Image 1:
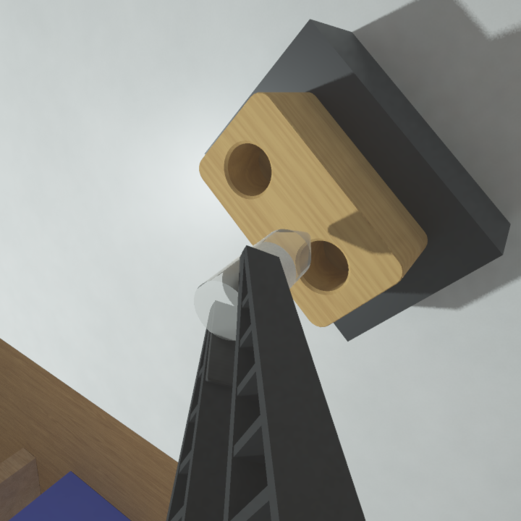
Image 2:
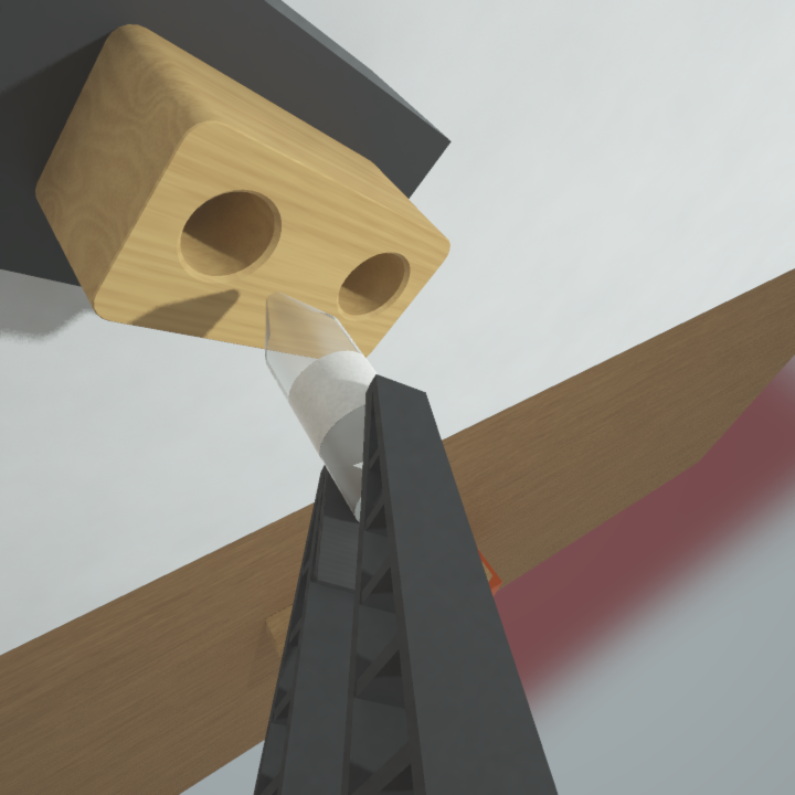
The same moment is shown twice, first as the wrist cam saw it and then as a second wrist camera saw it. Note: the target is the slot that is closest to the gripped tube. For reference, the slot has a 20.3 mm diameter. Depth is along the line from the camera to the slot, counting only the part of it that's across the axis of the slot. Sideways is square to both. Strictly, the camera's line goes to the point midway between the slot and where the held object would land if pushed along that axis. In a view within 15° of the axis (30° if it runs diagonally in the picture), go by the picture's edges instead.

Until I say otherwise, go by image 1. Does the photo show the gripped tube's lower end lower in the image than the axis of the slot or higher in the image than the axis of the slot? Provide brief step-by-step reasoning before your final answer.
Tip at (305, 237), slot at (321, 267)
Gap along the axis ≈ 7.7 mm
Pushed straight in, it lands at (314, 231)
Its miss has a component of 33.2 px up in the image
Scale that way ≈ 2.69 px/mm
Offset = 33.2 / 2.69 = 12.3 mm
So: Higher
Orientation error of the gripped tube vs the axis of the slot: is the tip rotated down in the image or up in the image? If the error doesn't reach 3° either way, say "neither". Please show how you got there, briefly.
Tip at (305, 237)
50 mm back along its center line: (230, 303)
If it were straight, that would be at (220, 289)
The difference has a component of 17.2 px down in the image
At about 3.81 px/mm, that's 17.2 / 3.81 = 4.5 mm
Its tail end leans asin(4.5 / 50) = 5° that way, so its tip points up in the image
So: Up
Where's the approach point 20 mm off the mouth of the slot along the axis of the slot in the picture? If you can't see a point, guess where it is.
(297, 286)
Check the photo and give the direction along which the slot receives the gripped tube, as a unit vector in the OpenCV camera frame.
[0.52, -0.31, 0.80]
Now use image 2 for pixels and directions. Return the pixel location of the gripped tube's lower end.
(275, 300)
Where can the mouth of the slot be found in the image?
(231, 238)
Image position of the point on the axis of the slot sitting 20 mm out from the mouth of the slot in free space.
(276, 301)
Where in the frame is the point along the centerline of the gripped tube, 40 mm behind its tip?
(360, 432)
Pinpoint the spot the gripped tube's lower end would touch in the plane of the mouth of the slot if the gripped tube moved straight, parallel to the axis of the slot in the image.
(259, 278)
